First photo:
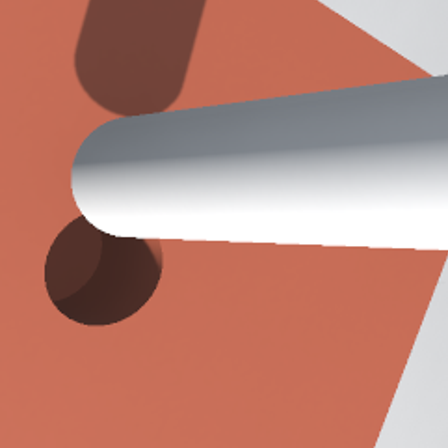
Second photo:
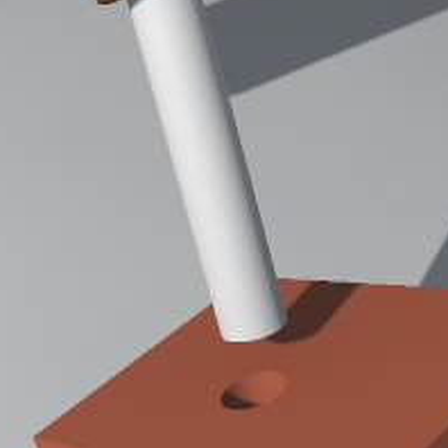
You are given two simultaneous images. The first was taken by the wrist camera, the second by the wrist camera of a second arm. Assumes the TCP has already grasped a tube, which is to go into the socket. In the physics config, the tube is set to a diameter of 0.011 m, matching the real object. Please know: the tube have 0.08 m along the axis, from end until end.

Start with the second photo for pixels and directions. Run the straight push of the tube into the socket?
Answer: Not yet. Swing the tube's rear end 4 deg left and 2 deg towards the camera, pivoting on its tip. Move the tube 3.4 mm left and 8.4 mm towards the camera. Then guide it straight in.
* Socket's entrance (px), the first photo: (105, 266)
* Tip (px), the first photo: (131, 176)
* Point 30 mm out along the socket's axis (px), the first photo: (256, 310)
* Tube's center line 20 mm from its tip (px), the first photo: (246, 171)
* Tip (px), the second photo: (254, 326)
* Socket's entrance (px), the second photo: (254, 390)
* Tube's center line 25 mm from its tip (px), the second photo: (214, 182)
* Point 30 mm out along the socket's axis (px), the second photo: (191, 220)
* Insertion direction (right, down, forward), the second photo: [0.32, 0.87, 0.38]
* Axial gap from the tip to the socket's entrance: 6.6 mm
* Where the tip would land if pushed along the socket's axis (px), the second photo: (266, 361)
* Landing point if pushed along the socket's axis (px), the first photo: (104, 173)
